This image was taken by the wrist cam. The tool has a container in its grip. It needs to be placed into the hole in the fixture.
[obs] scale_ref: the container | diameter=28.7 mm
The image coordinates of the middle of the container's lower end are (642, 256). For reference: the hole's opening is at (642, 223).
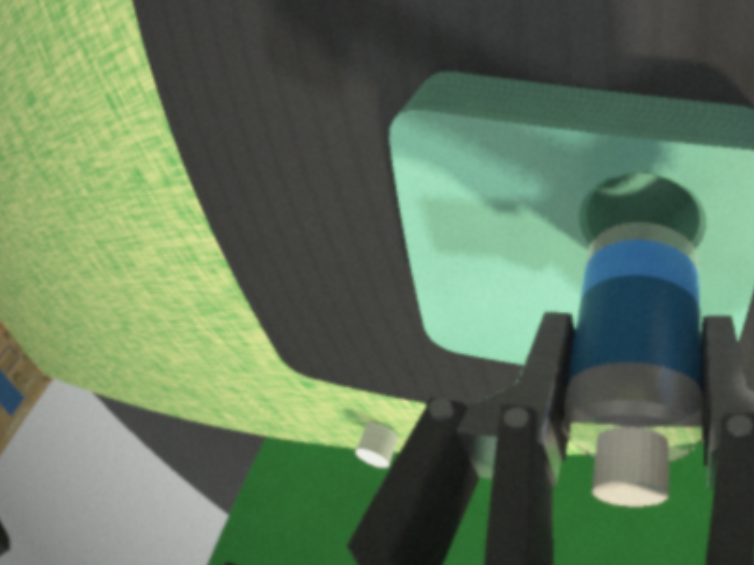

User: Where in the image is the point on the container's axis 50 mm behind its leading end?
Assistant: (633, 426)

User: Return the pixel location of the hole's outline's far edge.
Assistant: (639, 264)

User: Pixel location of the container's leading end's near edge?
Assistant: (645, 223)

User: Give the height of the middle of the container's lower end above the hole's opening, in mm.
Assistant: 7.1 mm

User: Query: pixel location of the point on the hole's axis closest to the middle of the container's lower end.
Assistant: (641, 241)

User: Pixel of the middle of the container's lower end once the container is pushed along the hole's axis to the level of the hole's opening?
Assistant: (644, 239)

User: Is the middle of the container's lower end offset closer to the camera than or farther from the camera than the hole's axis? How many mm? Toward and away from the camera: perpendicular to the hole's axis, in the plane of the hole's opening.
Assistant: farther, 5.4 mm

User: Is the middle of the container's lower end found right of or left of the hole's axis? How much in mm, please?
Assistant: right, 0.7 mm

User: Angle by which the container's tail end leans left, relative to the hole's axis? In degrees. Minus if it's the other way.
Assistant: -1

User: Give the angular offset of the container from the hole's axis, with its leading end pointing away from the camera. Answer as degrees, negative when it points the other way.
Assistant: -3

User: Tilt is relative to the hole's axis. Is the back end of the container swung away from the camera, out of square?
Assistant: Yes
